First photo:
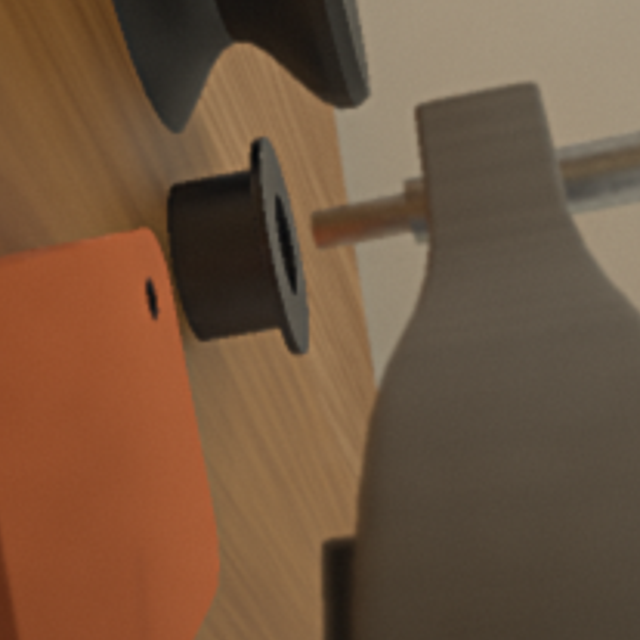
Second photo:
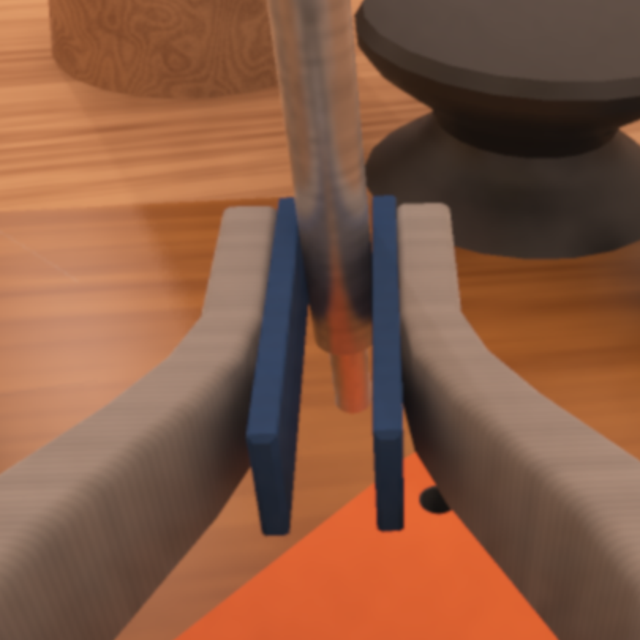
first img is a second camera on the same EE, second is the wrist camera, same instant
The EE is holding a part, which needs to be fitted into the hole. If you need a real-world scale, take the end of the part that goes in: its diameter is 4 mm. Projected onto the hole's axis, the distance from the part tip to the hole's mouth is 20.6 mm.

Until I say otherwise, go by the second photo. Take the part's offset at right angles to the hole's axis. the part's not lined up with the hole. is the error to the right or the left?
to the left

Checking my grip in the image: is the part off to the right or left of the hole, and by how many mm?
Left, 10.3 mm

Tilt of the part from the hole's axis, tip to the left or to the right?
Right

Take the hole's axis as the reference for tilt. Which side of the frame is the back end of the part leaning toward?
Left

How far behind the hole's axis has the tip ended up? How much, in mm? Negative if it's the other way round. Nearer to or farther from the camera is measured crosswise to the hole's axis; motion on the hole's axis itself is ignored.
-4.8

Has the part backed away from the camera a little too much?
No

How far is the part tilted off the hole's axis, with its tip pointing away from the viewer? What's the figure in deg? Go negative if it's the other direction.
3
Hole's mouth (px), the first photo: (152, 298)
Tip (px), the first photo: (315, 231)
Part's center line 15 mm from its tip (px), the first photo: (464, 201)
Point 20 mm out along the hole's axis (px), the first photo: (326, 268)
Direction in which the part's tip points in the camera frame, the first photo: [-0.94, 0.21, 0.28]
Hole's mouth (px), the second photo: (437, 499)
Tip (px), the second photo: (353, 401)
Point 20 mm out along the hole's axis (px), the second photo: (446, 379)
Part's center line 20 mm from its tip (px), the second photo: (337, 254)
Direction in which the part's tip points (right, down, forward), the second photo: [0.02, 0.77, 0.64]
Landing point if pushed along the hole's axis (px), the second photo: (354, 527)
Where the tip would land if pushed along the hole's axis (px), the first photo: (121, 266)
